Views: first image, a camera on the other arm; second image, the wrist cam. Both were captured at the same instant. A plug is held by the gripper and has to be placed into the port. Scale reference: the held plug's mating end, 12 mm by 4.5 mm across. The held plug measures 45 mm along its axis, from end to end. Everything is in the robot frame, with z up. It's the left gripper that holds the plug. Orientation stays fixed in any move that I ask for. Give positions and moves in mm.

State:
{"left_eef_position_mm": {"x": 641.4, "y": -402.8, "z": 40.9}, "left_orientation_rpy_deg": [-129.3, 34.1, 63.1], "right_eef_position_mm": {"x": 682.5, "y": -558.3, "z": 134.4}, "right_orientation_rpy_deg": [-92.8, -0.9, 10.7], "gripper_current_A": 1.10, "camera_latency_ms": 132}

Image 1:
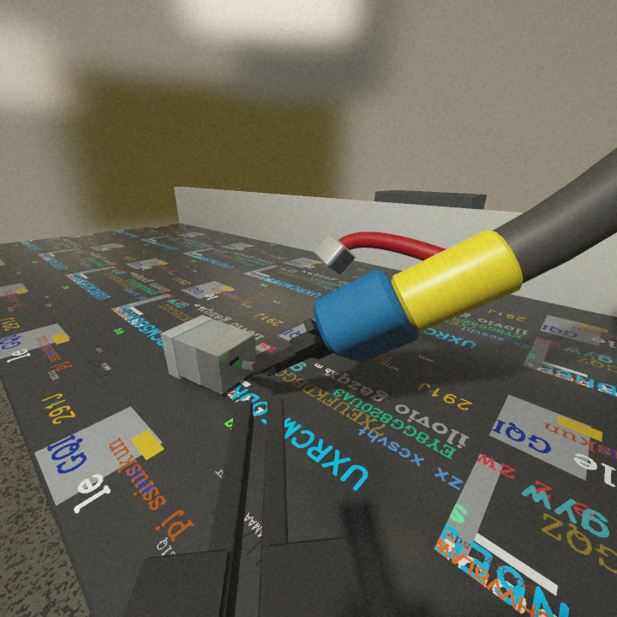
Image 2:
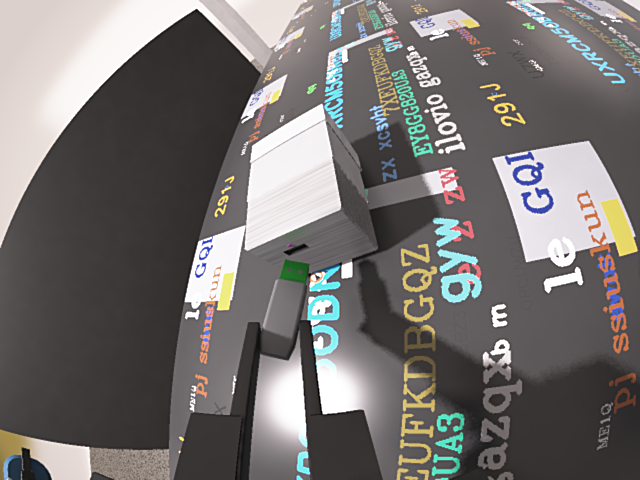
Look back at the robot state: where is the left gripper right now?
{"x": 641.4, "y": -402.8, "z": 40.9}
